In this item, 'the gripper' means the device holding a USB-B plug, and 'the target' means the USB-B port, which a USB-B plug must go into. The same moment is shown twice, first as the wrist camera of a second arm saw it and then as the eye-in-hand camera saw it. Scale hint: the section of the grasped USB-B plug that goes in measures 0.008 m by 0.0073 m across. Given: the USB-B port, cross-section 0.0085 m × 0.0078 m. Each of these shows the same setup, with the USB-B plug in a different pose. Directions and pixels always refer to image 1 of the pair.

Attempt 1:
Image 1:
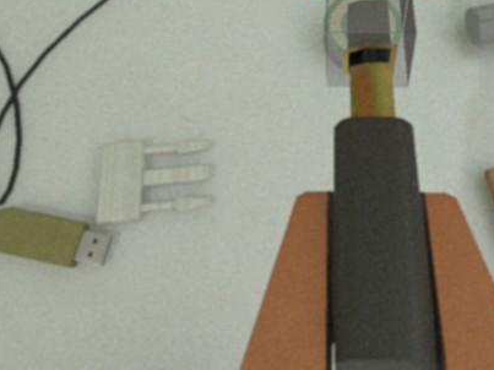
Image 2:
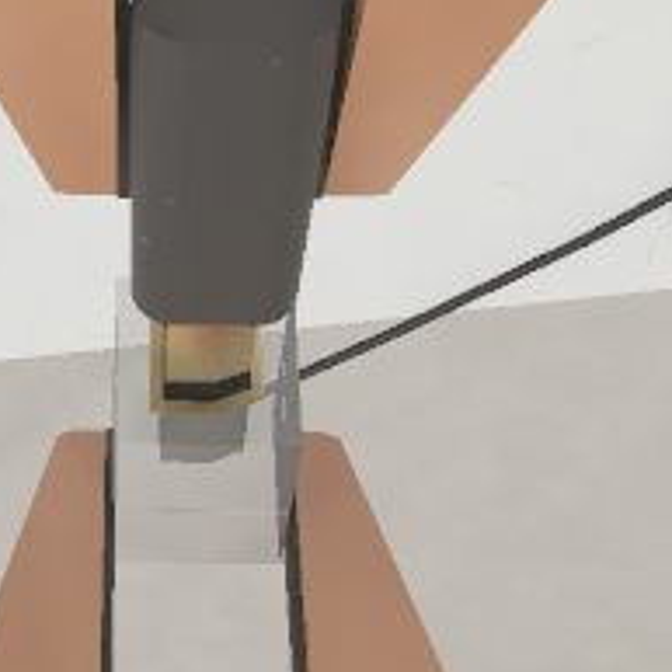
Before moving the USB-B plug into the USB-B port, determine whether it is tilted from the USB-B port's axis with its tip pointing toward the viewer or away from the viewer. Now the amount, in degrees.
0 deg
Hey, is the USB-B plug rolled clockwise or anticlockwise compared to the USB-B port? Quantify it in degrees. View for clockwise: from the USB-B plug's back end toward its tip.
0 deg
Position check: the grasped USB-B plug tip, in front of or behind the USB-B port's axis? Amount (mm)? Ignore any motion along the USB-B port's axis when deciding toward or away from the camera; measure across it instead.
0.0 mm
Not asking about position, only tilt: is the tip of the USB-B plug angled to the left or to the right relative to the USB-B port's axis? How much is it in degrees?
0 deg
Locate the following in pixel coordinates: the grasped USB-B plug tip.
(369, 75)
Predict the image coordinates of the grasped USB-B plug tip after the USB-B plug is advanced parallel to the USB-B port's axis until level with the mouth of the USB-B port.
(369, 61)

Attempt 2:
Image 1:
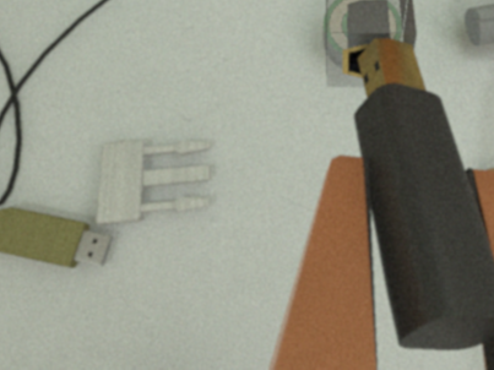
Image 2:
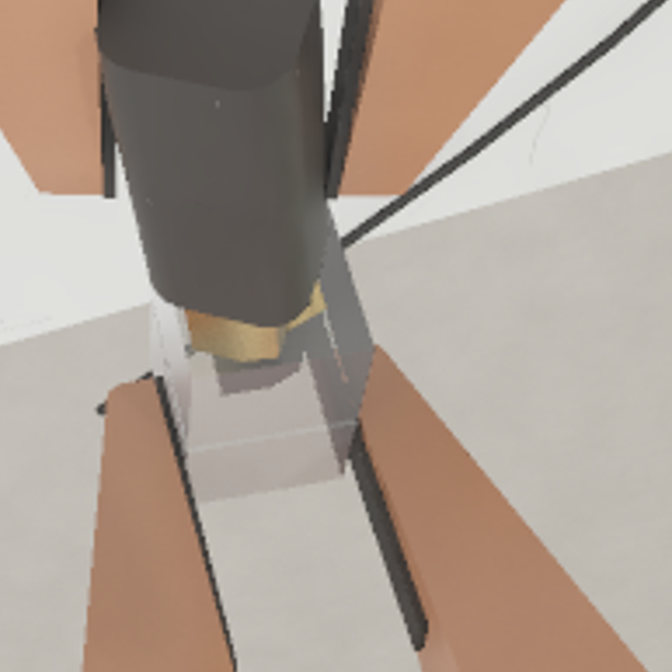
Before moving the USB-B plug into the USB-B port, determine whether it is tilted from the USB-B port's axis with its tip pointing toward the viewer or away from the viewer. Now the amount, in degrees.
away, 3 deg
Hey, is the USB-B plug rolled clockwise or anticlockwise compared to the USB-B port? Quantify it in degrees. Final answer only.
clockwise, 29 deg
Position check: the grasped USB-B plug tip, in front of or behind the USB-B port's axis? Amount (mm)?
in front, 3.7 mm
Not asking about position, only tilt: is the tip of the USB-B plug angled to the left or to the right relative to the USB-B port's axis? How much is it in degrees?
left, 8 deg
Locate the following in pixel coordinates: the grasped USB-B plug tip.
(383, 52)
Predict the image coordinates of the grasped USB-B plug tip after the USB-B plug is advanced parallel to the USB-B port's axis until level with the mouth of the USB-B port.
(382, 48)

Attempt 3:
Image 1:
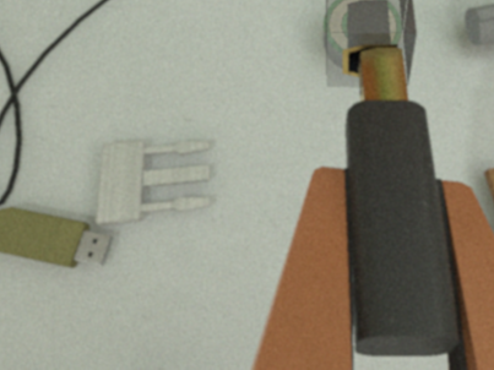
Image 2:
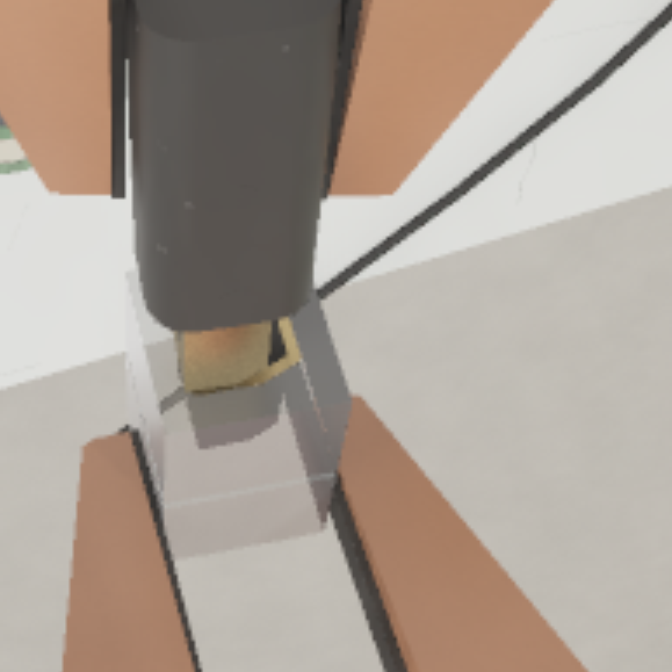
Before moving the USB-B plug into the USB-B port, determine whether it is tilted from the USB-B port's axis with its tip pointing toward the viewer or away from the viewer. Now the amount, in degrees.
0 deg
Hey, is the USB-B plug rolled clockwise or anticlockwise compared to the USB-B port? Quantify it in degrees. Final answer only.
clockwise, 3 deg
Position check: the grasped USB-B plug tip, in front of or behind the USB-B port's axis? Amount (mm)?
in front, 1.1 mm
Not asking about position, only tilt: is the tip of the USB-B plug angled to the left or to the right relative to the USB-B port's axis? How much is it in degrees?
left, 1 deg
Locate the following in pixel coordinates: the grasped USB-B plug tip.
(379, 60)
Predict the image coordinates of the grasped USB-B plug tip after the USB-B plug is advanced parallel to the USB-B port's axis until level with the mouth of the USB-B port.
(379, 57)

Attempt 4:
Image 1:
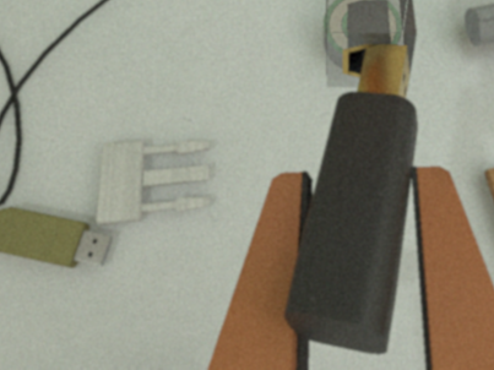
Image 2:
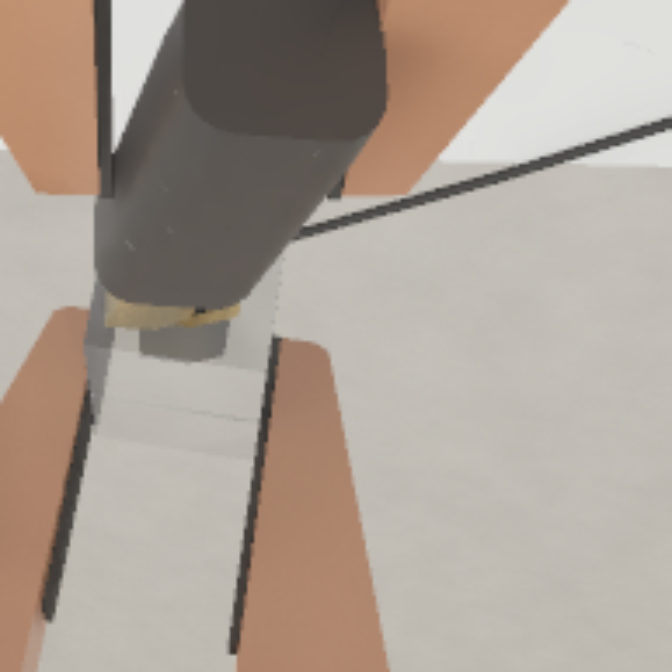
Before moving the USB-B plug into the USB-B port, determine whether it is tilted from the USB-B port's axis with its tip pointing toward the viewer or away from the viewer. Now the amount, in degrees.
away, 4 deg
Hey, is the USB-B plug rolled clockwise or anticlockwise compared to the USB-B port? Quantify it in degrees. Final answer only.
anticlockwise, 9 deg
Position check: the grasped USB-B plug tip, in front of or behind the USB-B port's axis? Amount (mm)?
in front, 2.2 mm
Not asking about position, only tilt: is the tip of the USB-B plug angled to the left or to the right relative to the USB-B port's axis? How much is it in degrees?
right, 12 deg
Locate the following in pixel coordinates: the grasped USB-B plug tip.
(388, 58)
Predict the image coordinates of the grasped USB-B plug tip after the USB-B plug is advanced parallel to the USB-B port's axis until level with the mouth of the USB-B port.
(388, 53)

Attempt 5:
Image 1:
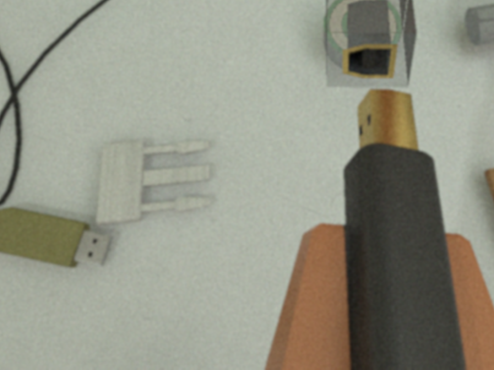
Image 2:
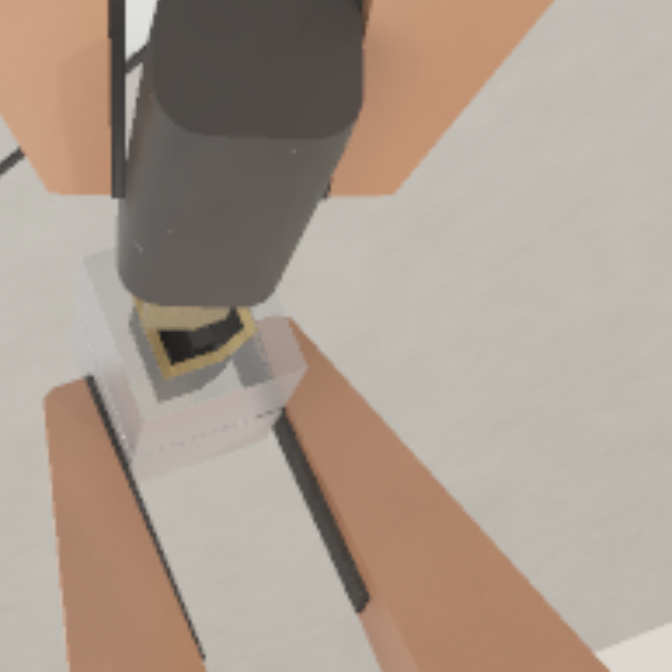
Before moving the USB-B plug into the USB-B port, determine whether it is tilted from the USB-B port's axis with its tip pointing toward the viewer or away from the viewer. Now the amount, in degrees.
away, 2 deg
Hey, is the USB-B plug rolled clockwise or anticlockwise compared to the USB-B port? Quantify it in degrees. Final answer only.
clockwise, 21 deg
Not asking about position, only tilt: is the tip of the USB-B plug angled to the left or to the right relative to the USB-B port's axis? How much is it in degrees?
left, 1 deg
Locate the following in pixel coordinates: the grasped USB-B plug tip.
(382, 101)
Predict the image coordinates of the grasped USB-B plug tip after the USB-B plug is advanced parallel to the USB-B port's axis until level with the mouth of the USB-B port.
(379, 61)
